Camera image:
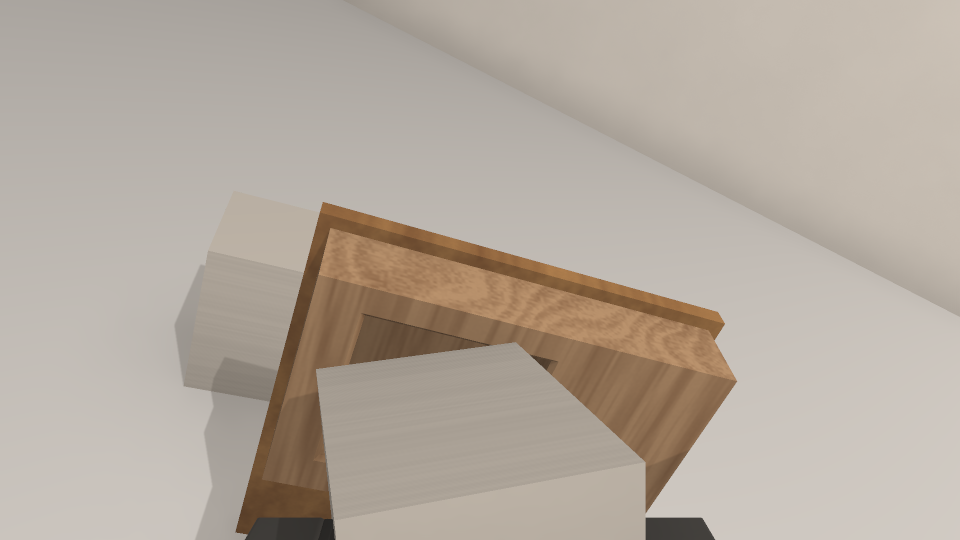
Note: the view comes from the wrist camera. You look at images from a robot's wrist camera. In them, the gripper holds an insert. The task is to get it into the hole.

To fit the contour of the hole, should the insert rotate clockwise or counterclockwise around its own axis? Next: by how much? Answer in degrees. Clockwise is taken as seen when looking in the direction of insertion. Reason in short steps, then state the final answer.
Across its leading end, its midline runs from (326, 465) to (519, 433)
Matched to the hole, that would run from (328, 433) to (515, 462)
So it's rolled about 19° counterclockwise
Answer: Clockwise, 19°
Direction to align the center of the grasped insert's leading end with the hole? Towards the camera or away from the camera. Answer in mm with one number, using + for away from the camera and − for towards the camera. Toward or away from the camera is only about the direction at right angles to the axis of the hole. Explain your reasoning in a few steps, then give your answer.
Leading end at (426, 448), hole at (431, 412)
Gap along the axis ≈ 10.3 mm
Pushed straight in, it lands at (426, 411)
Its miss has a component of 1.7 px towards the camera
Scale that way ≈ 3.68 px/mm
Offset = 1.7 / 3.68 = 0.5 mm
Answer: +0.5
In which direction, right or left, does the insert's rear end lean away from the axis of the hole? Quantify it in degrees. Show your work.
Leading end at (426, 448)
20 mm back along its center line: (449, 501)
If it were straight, that would be at (425, 538)
The difference has a component of 23.4 px right
At about 6.11 px/mm, that's 23.4 / 6.11 = 3.8 mm
Its rear end leans asin(3.8 / 20) = 11° that way, so its leading end points left
Answer: Right, 11°
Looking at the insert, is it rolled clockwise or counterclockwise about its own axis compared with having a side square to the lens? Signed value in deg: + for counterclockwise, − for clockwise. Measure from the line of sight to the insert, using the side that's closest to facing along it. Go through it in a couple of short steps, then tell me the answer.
Across its leading end, its midline runs from (326, 465) to (519, 433)
Square to the camera, that would run from (333, 493) to (514, 406)
So it's rolled about 18° clockwise
Answer: -18
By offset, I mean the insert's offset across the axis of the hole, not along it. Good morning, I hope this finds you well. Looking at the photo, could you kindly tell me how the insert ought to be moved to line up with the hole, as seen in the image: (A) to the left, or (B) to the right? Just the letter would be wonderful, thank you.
B
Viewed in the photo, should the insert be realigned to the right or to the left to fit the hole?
Right
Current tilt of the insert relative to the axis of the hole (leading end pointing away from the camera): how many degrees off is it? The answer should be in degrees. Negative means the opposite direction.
+21
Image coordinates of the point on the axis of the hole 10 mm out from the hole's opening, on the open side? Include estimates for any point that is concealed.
(431, 449)
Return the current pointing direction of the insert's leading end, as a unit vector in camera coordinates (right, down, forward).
[-0.26, -0.19, 0.95]
